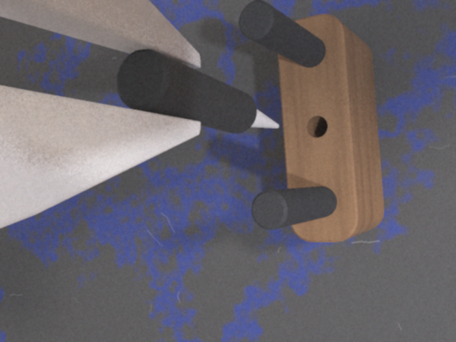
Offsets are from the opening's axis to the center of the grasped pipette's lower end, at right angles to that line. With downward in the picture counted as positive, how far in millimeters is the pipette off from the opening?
+3 mm

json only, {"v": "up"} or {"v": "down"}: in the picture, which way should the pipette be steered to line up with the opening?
{"v": "up"}

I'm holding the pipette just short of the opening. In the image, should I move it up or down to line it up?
up

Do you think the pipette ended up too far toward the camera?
No

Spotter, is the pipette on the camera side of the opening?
No

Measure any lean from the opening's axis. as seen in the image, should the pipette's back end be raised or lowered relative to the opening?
it should be lowered.

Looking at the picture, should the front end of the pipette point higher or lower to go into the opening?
higher

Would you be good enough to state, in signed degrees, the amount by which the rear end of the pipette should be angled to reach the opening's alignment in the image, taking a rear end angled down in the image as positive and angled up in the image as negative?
+2.7°

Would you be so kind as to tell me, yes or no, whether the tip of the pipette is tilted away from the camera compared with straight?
Yes

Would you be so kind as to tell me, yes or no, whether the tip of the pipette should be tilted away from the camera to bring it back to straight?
No
